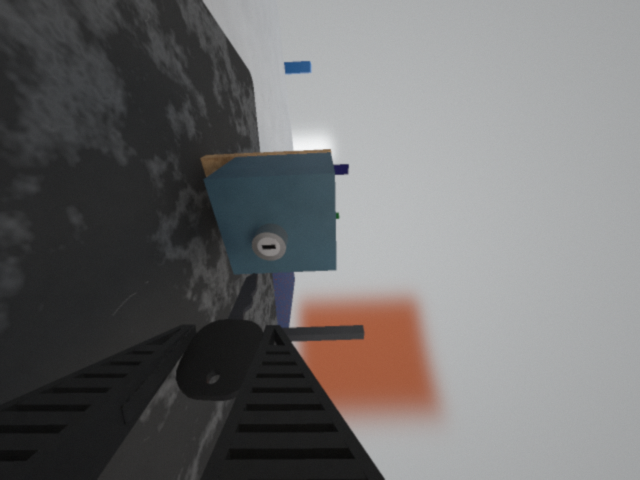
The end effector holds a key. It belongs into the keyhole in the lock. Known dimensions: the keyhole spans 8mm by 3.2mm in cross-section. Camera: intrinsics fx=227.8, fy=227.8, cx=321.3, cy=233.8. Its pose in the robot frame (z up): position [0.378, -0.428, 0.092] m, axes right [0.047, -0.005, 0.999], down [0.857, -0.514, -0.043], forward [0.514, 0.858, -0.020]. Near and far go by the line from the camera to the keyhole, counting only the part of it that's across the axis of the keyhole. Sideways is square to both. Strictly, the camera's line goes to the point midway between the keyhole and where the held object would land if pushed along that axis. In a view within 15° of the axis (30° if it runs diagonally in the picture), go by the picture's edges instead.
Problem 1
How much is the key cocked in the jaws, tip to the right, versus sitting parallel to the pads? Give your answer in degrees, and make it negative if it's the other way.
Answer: 3

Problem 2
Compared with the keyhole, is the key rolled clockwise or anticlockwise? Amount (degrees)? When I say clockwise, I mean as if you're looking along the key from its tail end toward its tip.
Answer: clockwise, 4 degrees

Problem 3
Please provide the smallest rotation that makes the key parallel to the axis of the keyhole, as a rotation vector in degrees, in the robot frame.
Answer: [-3, 0, -3]

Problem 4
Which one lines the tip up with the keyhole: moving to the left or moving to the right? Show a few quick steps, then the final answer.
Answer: Tip at (255, 275), keyhole at (268, 247)
Gap along the axis ≈ 25.6 mm
Pushed straight in, it lands at (266, 245)
Its miss has a component of 2.7 px to the left
Scale that way ≈ 1.75 px/mm
Offset = 2.7 / 1.75 = 1.5 mm
=> right

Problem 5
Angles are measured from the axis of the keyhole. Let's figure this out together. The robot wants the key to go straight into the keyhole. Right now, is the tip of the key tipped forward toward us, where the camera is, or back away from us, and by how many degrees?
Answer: Forward toward us, 3 degrees.

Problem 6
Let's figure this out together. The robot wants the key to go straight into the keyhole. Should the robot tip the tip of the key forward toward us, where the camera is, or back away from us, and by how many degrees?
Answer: Back away from us, 3 degrees.

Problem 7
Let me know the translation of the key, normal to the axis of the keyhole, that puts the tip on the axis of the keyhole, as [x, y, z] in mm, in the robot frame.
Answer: [1.1, 0.0, 1.2]

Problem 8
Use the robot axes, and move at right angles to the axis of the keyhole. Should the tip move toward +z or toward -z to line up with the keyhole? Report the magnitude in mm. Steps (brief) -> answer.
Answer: Move to the right ≈ 1.5 mm, along [0.43, 0.00, 0.90]
Move away from the viewer ≈ 0.5 mm, along [0.90, 0.00, -0.43]
z: 1.5 × 0.9 + 0.5 × -0.43 = 1.1 mm
=> +z, 1.1 mm

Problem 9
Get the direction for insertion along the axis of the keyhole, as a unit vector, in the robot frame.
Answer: [0.00, 1.00, 0.00]

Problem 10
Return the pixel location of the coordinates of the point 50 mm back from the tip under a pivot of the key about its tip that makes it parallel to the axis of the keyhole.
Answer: (214, 387)
